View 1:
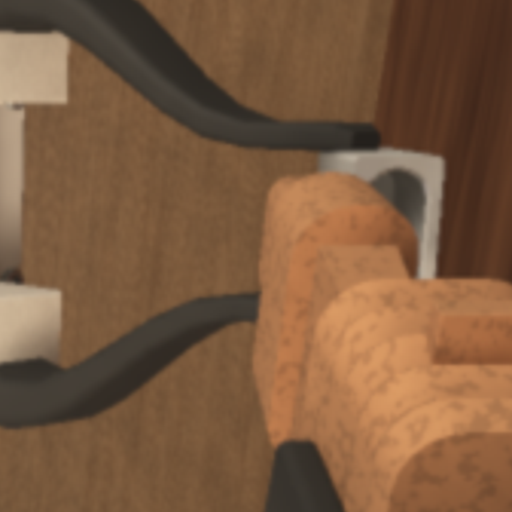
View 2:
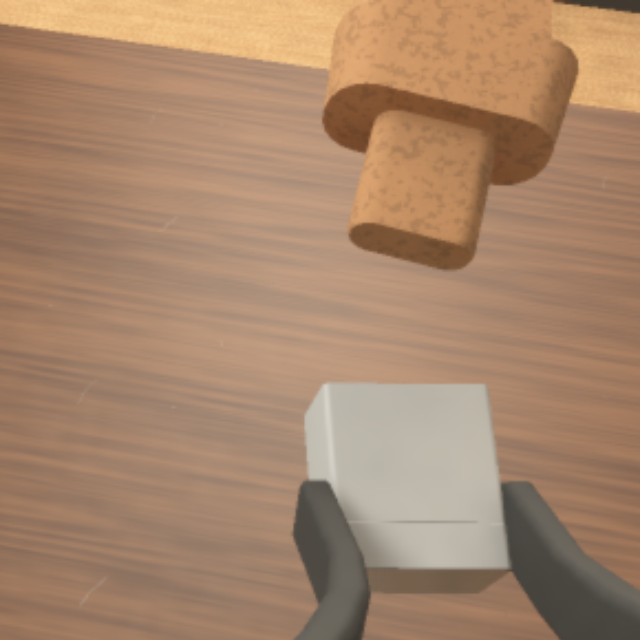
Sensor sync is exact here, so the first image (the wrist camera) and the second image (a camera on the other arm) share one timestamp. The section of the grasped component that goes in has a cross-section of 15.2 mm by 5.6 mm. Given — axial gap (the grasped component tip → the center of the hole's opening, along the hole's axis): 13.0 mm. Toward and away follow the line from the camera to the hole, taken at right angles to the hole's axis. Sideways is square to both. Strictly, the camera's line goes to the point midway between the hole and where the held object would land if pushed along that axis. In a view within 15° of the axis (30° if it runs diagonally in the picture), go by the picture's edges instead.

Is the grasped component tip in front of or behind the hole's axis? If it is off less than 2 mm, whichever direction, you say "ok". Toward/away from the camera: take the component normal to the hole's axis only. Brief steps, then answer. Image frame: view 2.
View 2: tip at (409, 246), hole at (393, 402)
View 1: tip at (285, 233), hole at (393, 239)
Let g be the gap along the axis, d the offset away from view 2's camera, and s the offset to the right in view 2
s ≈ 3.8 mm
In view 2 it looks 18.1 mm out along the axis: 0.92 g - 0.4 d + 0.01 s = 18.1
In view 1 it looks -11.9 mm out along the axis: 0.25 g + 0.97 d + 0.01 s = -11.9
Solving: g = 12.8 mm, d = -15.6 mm
Final answer: In front

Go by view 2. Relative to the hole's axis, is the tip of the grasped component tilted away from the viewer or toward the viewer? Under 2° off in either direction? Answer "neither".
Toward

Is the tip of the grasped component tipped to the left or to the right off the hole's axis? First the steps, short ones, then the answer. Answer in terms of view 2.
Tip at (409, 246)
30 mm back along its center line: (452, 58)
If it were straight, that would be at (386, 40)
The difference has a component of 65.7 px to the right
At about 8.45 px/mm, that's 65.7 / 8.45 = 7.8 mm
Its back end leans asin(7.8 / 30) = 15° that way, so its tip points to the left
Final answer: Left
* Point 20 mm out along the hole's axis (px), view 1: (434, 255)
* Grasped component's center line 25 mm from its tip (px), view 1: (331, 322)
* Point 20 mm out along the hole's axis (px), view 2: (379, 265)
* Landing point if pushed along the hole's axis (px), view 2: (420, 344)
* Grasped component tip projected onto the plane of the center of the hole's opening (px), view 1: (267, 224)
